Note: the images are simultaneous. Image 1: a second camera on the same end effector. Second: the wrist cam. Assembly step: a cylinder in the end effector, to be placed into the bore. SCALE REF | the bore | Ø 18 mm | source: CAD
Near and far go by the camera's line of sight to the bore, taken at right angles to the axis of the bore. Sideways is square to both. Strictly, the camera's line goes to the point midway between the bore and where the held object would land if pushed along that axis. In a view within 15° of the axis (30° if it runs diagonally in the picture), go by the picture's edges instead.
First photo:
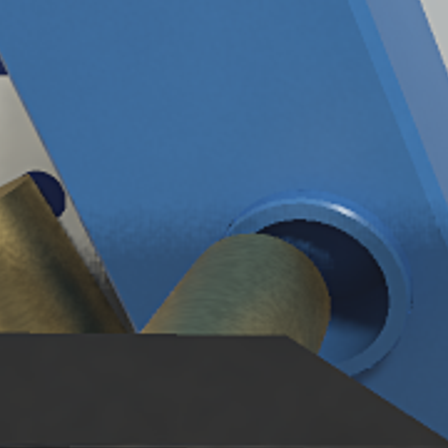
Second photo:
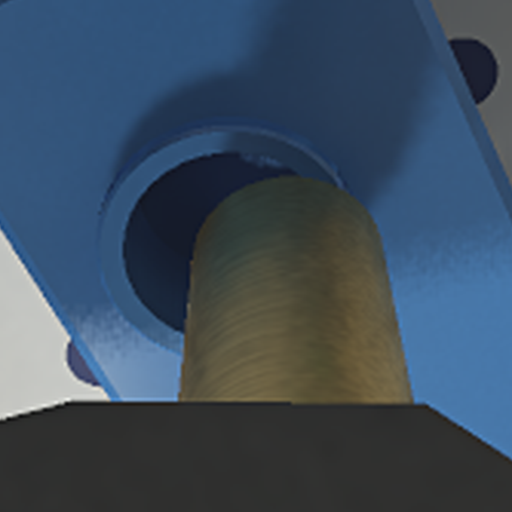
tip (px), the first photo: [257, 303]
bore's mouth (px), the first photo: [307, 294]
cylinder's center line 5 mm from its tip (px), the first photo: [245, 324]
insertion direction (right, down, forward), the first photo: [0.21, -0.31, 0.93]
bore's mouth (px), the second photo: [230, 249]
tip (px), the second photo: [289, 261]
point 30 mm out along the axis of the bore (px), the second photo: [228, 457]
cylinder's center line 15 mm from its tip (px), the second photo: [294, 367]
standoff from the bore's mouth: 3 mm
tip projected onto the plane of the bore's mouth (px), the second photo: [287, 245]
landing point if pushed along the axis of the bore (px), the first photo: [264, 288]

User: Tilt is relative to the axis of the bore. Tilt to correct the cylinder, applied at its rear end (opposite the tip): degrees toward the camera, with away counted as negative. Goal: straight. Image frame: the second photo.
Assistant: 5.0°

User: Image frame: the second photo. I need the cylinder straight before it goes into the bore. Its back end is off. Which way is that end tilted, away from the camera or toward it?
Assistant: Away from the camera.
